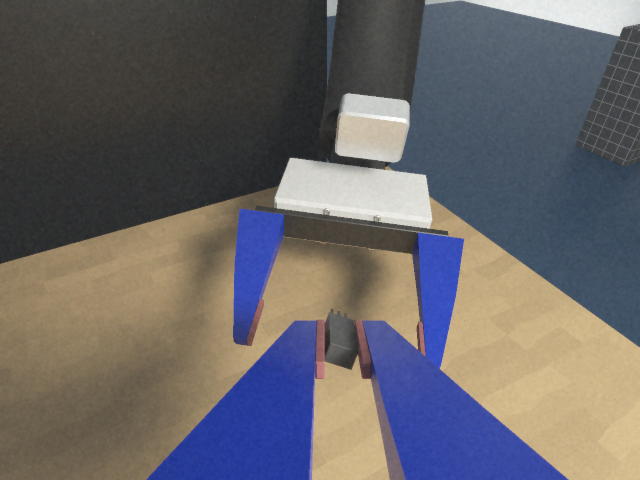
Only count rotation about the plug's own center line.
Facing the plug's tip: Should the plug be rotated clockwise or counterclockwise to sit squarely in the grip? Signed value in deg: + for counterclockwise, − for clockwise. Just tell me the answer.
-19
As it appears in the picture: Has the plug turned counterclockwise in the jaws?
no
